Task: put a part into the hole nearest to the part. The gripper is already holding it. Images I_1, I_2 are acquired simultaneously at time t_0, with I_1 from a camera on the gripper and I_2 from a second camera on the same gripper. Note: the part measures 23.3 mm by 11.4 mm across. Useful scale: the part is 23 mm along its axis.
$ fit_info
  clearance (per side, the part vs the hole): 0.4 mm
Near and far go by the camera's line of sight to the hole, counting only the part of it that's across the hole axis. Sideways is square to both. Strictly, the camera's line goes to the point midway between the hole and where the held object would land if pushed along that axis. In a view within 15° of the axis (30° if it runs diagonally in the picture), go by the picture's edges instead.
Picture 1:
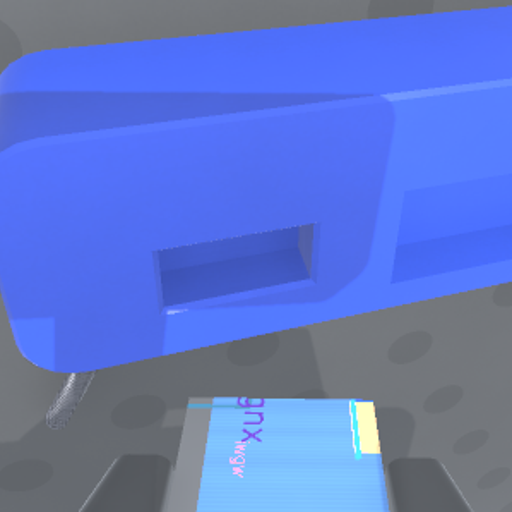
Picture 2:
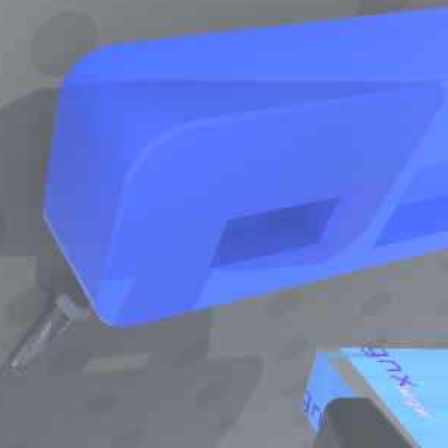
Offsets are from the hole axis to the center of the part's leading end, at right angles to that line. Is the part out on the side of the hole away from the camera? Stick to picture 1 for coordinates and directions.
Yes

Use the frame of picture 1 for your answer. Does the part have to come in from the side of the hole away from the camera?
Yes

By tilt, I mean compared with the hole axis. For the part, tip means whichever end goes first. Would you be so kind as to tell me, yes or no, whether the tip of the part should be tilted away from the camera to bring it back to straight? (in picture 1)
No

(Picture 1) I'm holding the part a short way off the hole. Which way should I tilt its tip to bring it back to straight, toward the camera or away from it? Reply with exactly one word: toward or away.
toward

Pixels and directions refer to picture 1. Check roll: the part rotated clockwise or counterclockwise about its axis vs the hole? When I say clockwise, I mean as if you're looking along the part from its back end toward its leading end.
Clockwise

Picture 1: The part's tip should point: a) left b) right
a
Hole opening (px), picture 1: [239, 269]
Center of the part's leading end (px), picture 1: [280, 432]
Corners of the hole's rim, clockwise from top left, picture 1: [158, 254], [315, 226], [312, 282], [164, 311]
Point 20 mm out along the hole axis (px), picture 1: [270, 379]
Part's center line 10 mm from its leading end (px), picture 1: [278, 501]
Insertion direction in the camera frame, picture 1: [-0.28, -0.52, 0.80]
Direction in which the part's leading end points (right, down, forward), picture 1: [-0.01, -0.33, 0.94]
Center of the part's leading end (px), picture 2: [386, 378]
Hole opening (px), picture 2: [278, 235]
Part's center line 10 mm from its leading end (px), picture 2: [438, 438]
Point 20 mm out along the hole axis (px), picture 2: [372, 331]
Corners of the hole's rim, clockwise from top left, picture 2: [230, 222], [345, 198], [320, 247], [211, 272]
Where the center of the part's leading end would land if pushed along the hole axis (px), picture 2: [270, 254]
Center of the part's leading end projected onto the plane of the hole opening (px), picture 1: [241, 290]

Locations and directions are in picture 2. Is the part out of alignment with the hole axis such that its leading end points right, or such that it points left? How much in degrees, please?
Right, 2°

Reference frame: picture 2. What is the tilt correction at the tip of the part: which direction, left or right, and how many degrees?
Left, 2°
